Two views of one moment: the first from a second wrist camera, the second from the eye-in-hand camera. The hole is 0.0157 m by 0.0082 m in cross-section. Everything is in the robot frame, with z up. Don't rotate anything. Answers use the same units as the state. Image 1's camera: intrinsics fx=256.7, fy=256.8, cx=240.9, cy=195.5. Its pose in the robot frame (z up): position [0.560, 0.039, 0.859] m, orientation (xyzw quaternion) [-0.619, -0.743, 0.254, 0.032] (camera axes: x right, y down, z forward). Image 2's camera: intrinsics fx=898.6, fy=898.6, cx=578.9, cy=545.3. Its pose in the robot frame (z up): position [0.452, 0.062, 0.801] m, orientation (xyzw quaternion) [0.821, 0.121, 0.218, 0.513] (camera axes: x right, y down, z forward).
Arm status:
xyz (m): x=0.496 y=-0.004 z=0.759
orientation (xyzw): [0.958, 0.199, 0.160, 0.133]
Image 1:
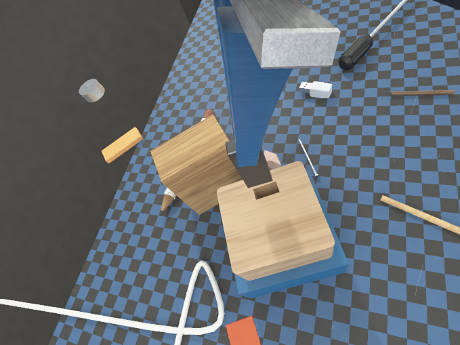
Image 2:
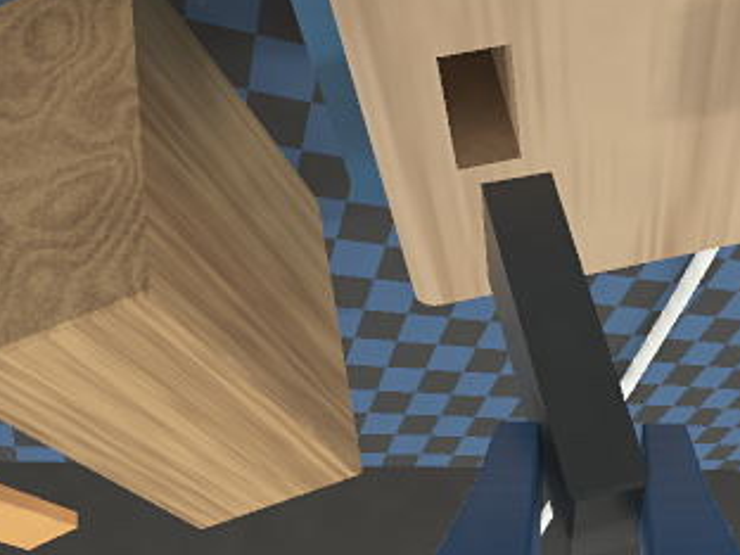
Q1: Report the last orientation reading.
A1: [0.958, 0.199, 0.160, 0.133]
